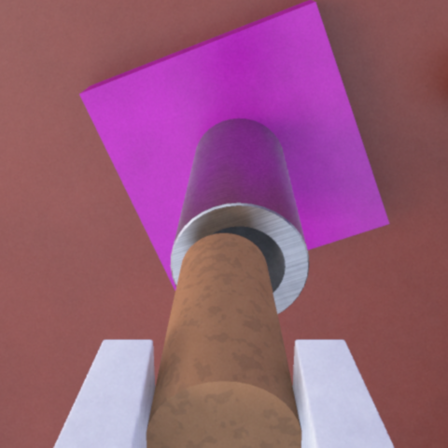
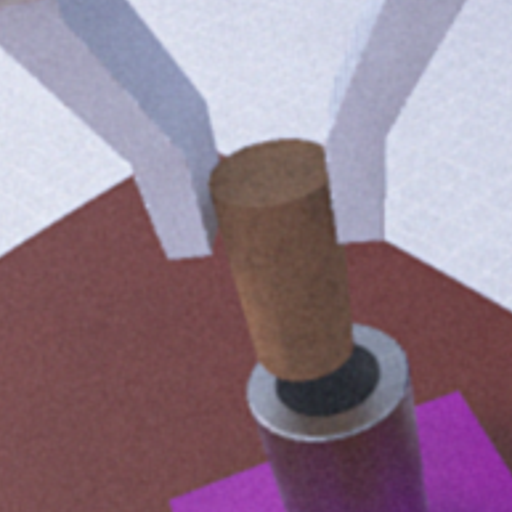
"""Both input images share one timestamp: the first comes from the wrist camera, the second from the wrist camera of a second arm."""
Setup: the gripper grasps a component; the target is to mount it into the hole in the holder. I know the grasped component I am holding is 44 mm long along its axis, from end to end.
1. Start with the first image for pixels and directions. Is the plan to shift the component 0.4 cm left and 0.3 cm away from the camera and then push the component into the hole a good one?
Not yet. That move goes the wrong way. Move the component 0.4 cm right and 0.3 cm away from the camera. Then push it straight in.
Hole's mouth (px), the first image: (239, 266)
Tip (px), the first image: (224, 272)
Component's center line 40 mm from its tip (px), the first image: (224, 422)
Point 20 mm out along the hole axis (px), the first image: (239, 322)
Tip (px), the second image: (305, 346)
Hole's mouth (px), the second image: (327, 377)
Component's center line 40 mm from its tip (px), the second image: (274, 188)
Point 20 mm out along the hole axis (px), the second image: (311, 306)
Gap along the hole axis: 0.7 cm
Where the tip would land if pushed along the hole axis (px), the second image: (310, 368)
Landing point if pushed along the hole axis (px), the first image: (224, 256)
